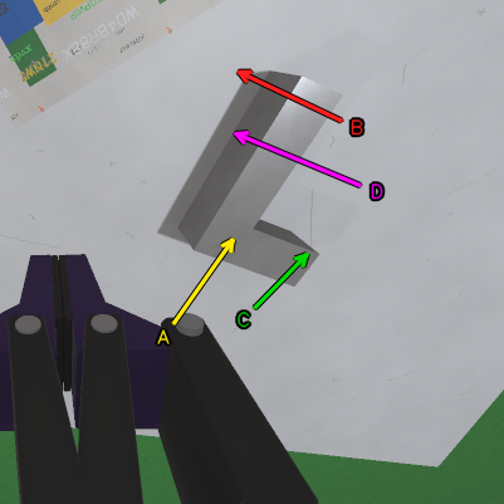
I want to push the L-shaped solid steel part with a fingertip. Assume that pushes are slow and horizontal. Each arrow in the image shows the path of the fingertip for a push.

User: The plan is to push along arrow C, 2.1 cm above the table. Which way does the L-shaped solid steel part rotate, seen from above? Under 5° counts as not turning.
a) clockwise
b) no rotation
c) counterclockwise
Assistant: c
